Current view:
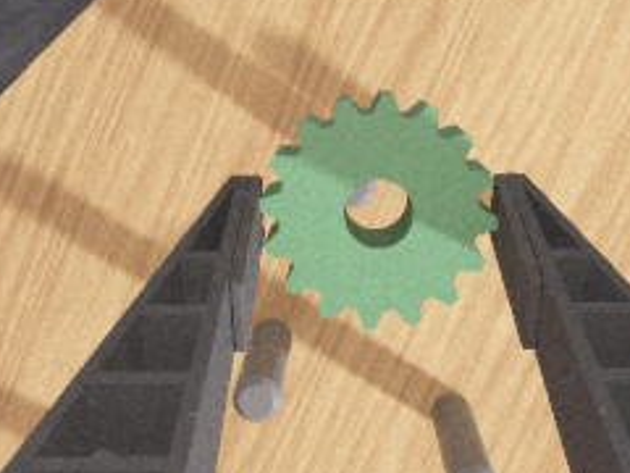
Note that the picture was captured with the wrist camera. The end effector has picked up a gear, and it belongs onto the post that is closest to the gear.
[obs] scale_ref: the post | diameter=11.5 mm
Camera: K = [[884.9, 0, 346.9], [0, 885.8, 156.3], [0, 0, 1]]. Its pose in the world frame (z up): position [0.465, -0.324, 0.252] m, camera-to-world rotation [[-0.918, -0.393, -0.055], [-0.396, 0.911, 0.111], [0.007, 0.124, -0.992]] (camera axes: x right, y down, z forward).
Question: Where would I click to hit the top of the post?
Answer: [351, 183]
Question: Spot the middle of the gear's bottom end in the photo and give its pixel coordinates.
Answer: [375, 197]
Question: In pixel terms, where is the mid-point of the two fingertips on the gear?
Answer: [377, 204]
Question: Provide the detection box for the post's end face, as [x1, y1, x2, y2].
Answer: [333, 166, 369, 201]
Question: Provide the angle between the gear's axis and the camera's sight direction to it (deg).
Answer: 10
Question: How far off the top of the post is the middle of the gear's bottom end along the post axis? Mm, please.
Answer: Can't tell exactly from nearly end-on: roughly 2 to 22 mm. A side view would settle it.
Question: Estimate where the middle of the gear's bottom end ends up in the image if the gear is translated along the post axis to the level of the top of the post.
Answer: [372, 184]
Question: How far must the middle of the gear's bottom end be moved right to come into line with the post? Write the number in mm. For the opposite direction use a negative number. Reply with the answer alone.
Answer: -4.6
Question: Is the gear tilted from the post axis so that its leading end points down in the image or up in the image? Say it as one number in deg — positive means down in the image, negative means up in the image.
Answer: 0
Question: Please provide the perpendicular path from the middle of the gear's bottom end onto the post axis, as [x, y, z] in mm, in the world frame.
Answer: [4.2, 1.7, 0.0]
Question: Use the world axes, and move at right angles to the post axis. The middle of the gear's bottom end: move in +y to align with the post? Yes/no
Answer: Yes
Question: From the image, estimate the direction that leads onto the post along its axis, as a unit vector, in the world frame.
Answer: [0.00, 0.00, -1.00]
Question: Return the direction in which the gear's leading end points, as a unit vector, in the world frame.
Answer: [0.00, 0.00, -1.00]
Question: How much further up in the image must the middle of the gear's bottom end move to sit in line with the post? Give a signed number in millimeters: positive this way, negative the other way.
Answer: 0.1
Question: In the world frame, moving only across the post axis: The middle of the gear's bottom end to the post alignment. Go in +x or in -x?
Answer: +x
